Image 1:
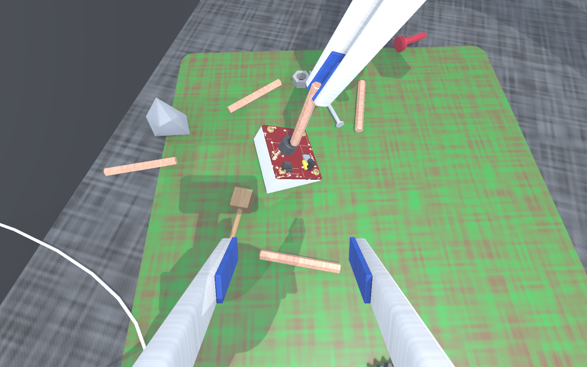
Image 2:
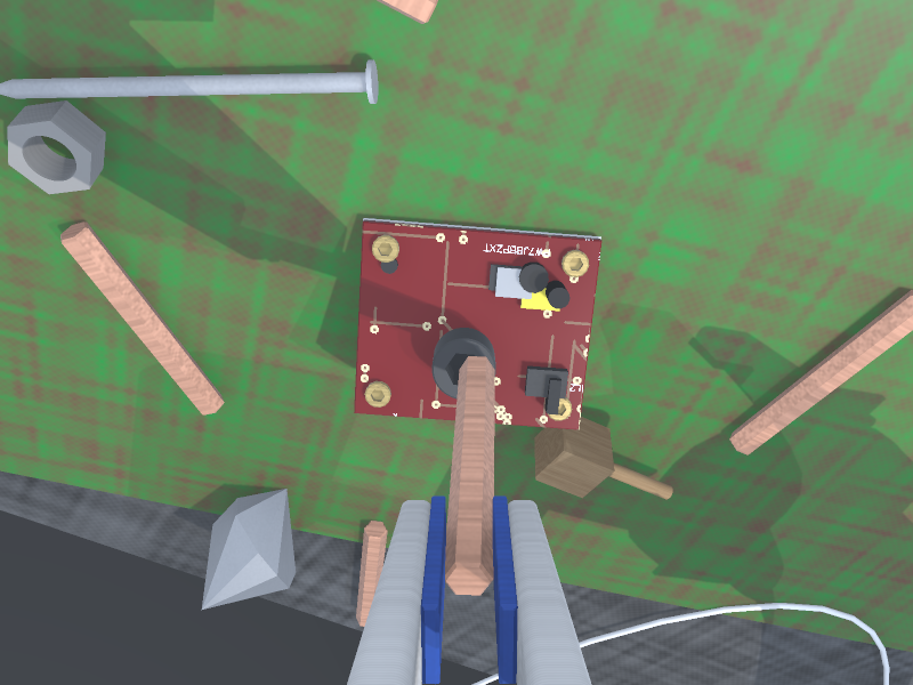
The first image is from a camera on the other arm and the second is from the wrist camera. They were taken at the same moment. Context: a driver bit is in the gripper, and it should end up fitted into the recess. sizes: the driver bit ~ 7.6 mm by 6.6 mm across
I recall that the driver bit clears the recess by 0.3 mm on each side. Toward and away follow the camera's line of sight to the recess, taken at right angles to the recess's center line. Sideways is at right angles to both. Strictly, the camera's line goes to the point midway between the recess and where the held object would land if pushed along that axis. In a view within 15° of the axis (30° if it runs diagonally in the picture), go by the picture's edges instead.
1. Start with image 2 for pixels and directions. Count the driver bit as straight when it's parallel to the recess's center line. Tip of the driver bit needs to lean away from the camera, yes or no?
Yes
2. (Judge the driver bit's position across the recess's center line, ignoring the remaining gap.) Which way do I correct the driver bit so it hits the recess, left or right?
left
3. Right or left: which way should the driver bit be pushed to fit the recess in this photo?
It should be pushed to the left.
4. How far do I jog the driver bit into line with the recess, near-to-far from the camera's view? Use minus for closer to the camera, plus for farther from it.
+0.8 mm
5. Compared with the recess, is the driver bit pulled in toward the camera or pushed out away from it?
Pulled in
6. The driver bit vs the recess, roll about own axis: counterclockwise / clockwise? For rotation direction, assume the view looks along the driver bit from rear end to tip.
counterclockwise
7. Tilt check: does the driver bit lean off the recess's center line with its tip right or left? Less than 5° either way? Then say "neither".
neither
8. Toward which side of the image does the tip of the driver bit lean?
Right
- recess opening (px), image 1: x=291, y=141
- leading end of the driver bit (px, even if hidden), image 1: x=294, y=143
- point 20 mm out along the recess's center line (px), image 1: x=303, y=126
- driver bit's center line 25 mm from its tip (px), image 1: x=302, y=123
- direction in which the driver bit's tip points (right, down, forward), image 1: [-0.24, 0.49, 0.83]
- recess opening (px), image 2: x=463, y=369
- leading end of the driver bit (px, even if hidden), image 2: x=477, y=368
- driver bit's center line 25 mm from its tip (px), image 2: x=474, y=436
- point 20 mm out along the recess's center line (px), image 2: x=463, y=399
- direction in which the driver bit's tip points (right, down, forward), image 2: [0.03, -0.49, 0.87]
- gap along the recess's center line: 2.0 mm
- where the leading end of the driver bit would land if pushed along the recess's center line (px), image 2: x=477, y=366
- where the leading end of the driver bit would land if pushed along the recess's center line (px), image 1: x=293, y=144
